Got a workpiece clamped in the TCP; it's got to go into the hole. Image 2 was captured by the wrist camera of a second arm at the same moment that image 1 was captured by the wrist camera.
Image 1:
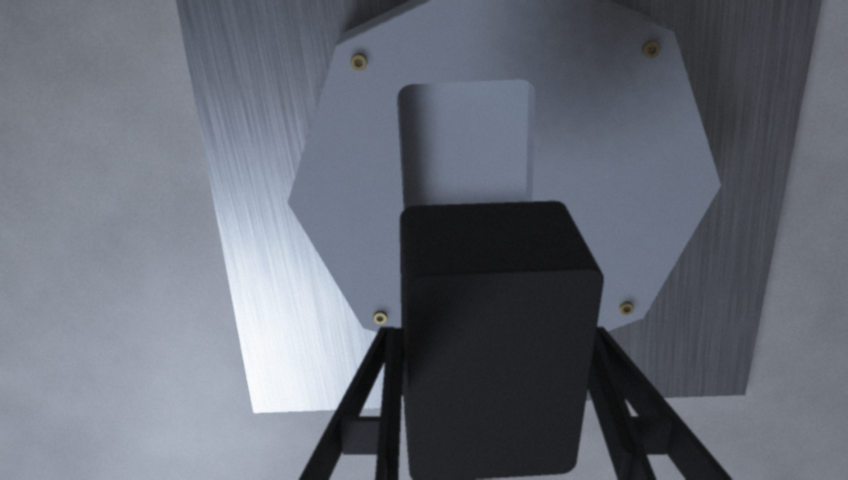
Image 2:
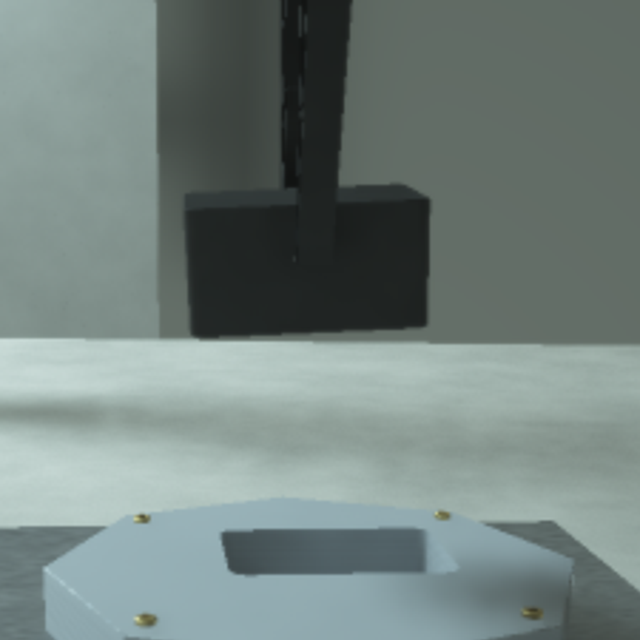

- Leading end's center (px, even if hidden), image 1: (479,305)
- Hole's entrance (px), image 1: (467,175)
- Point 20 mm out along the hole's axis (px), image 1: (471,202)
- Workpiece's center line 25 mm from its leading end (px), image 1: (497,374)
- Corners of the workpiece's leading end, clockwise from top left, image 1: (400,206), (566,200), (545,388), (403,396)
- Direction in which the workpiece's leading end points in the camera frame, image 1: [-0.08, -0.50, 0.86]
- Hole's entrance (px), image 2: (334,550)
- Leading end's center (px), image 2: (303,318)
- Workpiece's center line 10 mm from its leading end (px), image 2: (302,275)
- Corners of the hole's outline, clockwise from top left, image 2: (218,530), (426,527), (463,572), (229,575)
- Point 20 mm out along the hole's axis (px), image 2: (337,473)
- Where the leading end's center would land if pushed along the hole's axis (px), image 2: (296,550)
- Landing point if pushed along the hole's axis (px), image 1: (466,205)

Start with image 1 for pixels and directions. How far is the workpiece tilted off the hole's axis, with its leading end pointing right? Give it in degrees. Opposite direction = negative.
-4

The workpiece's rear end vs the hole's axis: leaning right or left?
Right

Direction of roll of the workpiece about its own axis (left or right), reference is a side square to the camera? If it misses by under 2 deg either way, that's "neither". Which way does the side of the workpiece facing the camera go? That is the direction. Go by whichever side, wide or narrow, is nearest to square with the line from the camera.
Right

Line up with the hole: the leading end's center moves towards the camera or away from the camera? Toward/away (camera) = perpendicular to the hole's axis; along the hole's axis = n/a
Towards

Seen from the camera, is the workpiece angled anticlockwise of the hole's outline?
No

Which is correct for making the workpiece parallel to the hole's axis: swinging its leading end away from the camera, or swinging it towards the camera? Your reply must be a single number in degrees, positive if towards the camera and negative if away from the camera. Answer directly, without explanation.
-4

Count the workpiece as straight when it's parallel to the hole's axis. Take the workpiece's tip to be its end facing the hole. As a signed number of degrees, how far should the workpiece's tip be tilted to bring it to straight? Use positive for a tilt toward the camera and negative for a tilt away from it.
-4°

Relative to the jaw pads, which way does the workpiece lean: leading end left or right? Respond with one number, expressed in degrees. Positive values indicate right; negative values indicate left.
-5

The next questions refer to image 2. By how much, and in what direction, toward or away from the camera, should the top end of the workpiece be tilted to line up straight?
5° away from the camera

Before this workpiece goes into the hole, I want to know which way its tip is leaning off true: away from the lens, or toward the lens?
Away from the lens

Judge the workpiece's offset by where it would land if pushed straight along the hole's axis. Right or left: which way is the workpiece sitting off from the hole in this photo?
left

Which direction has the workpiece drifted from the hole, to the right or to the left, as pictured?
It has drifted to the left.
